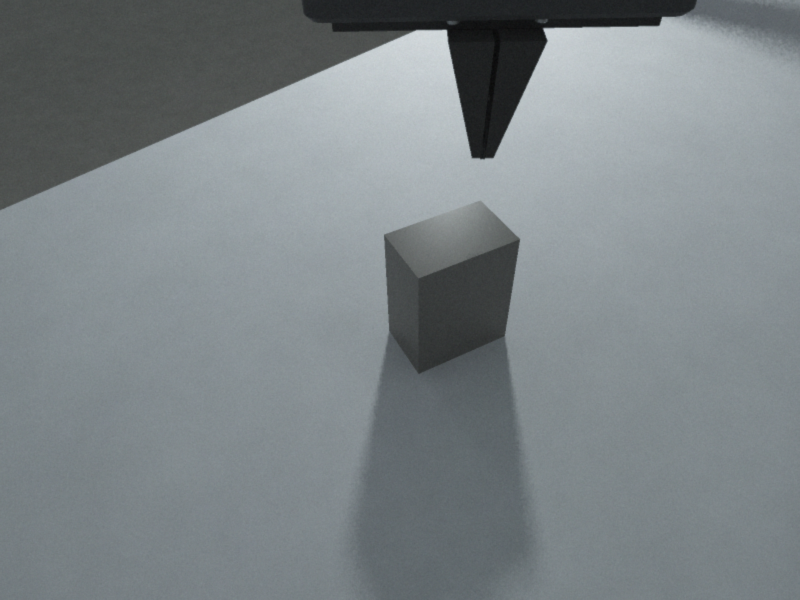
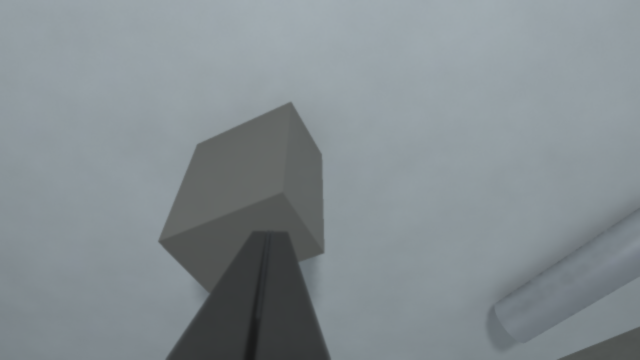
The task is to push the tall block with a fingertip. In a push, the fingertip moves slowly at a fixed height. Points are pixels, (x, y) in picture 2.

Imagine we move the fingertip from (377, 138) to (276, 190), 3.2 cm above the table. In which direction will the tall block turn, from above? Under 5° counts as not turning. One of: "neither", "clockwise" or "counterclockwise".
clockwise
